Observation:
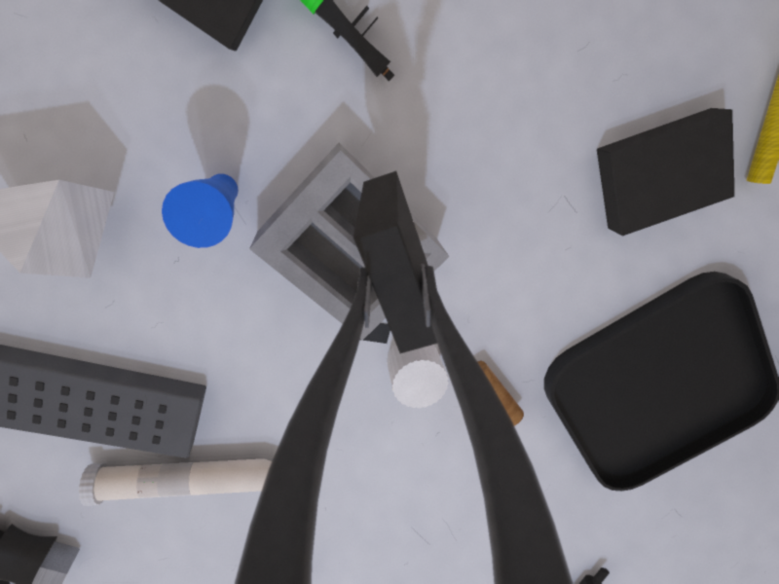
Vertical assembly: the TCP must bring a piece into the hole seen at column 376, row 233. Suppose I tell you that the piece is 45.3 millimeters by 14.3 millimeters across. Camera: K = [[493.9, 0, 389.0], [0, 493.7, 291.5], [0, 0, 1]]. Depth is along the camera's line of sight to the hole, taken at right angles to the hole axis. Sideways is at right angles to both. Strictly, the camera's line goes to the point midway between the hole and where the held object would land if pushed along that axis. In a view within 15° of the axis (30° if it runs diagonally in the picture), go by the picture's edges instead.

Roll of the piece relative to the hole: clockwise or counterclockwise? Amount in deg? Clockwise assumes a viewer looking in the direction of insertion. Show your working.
Across its leading end, its midline runs from (382, 229) to (411, 220)
Matched to the hole, that would run from (386, 235) to (408, 214)
So it's rolled about 26° clockwise
Final answer: clockwise, 26°
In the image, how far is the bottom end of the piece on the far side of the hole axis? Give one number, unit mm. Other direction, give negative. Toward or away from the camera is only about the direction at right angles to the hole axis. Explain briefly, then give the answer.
Leading end at (397, 225), hole at (376, 233)
Gap along the axis ≈ 13.4 mm
Pushed straight in, it lands at (393, 217)
Its miss has a component of 8.6 px toward the camera
Scale that way ≈ 2.1 px/mm
Offset = 8.6 / 2.1 = 4.1 mm
Final answer: -4.1
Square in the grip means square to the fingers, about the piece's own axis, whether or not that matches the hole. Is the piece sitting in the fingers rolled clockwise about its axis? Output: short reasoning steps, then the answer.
Across its leading end, its midline runs from (382, 229) to (411, 220)
Square in the fingers, that would run from (382, 225) to (412, 224)
So it's rolled about 18° counterclockwise
Final answer: no
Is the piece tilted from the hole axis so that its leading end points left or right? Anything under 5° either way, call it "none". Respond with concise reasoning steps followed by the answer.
Leading end at (397, 225)
50 mm back along its center line: (398, 276)
If it were straight, that would be at (416, 264)
The difference has a component of 21.2 px left
At about 2.93 px/mm, that's 21.2 / 2.93 = 7.2 mm
Its rear end leans asin(7.2 / 50) = 8° that way, so its leading end points right
Final answer: right
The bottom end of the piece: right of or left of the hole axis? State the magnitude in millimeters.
right, 10.2 mm
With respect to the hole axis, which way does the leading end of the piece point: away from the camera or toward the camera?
toward
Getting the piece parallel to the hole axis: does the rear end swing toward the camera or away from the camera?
toward
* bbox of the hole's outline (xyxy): [323, 182, 425, 279]
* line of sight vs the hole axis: 17°
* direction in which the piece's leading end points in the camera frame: [0.00, -0.47, 0.88]
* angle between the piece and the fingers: 0°
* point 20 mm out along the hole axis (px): (380, 247)
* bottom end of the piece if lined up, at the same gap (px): (378, 242)
